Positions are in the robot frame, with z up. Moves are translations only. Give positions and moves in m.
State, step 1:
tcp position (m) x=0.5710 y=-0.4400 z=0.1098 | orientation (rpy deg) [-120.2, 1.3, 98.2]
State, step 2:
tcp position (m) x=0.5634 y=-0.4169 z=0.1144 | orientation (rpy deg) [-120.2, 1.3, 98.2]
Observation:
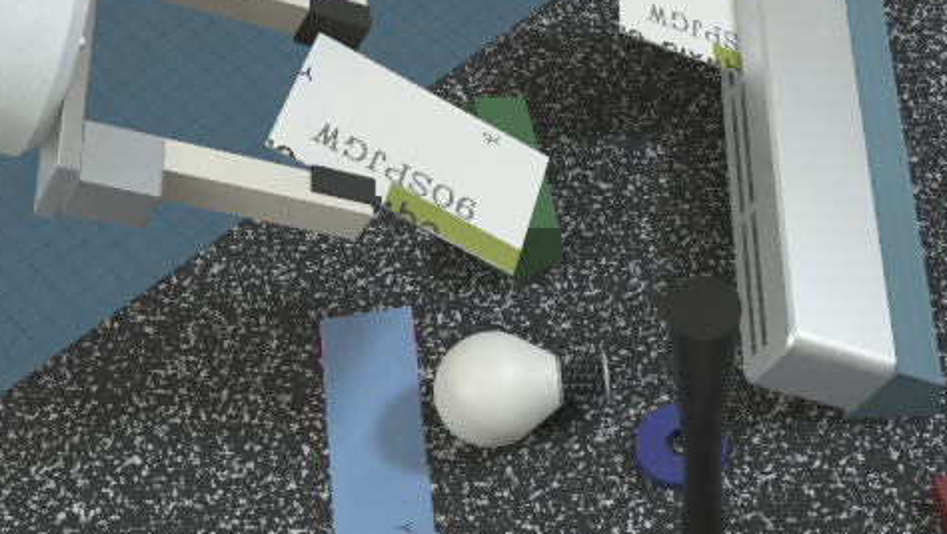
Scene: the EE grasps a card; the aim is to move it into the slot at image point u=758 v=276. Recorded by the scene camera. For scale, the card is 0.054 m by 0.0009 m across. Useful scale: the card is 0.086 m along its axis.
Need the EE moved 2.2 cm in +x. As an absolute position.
x=0.5854 y=-0.4169 z=0.1144
